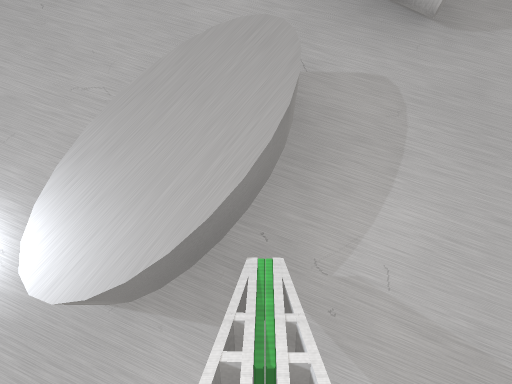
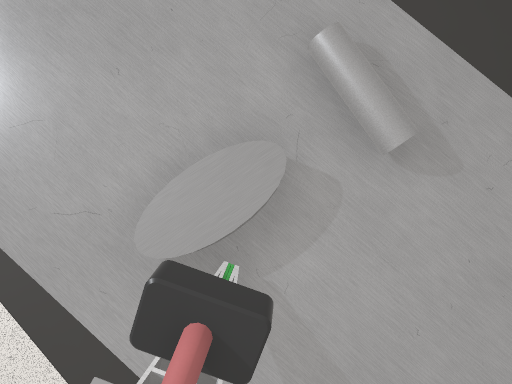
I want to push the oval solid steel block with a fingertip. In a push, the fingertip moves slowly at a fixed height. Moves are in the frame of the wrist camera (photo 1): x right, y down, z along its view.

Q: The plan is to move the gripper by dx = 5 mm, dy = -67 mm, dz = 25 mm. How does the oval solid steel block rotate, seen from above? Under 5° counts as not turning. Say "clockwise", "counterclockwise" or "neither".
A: counterclockwise
